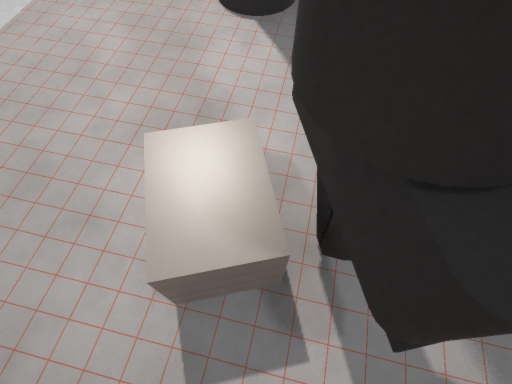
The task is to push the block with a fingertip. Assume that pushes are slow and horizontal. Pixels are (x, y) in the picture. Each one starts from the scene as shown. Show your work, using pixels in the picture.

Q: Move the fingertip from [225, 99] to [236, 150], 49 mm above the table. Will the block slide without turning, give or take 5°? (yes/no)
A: Center of mass: [214, 211]
Looking along the push, its line passes 18 mm left of the center of mass.
Pushing on the left turns it clockwise.
Answer: no

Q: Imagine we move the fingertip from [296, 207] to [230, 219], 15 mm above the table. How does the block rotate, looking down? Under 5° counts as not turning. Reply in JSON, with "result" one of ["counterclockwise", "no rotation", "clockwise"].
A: Center of mass: [214, 211]
Looking along the push, its line passes 1 mm left of the center of mass.
That leaves almost no lever to turn it.
Answer: {"result": "no rotation"}

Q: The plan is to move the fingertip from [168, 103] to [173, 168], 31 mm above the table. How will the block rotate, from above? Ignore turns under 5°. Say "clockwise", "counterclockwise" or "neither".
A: Center of mass: [214, 211]
Looking along the push, its line passes 21 mm right of the center of mass.
Pushing on the right turns it counterclockwise.
Answer: counterclockwise

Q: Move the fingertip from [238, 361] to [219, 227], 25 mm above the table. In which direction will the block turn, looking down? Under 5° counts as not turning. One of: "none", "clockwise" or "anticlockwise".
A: Center of mass: [214, 211]
Looking along the push, its line passes 1 mm right of the center of mass.
That leaves almost no lever to turn it.
Answer: none

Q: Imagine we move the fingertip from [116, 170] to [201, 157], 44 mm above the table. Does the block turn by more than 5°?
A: Center of mass: [214, 211]
Looking along the push, its line passes 27 mm left of the center of mass.
Pushing on the left turns it clockwise.
Answer: Yes.

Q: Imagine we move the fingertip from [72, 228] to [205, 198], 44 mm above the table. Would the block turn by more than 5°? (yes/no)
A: Center of mass: [214, 211]
The line of the push goes through the center of mass.
That leaves almost no lever to turn it.
Answer: no

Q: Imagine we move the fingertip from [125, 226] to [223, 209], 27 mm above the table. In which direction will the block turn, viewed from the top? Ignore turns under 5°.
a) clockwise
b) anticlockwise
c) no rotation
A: Center of mass: [214, 211]
The line of the push goes through the center of mass.
That leaves almost no lever to turn it.
Answer: c

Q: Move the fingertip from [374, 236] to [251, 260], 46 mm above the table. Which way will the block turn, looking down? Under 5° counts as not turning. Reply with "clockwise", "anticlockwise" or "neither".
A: Center of mass: [214, 211]
Looking along the push, its line passes 38 mm left of the center of mass.
Pushing on the left turns it clockwise.
Answer: clockwise
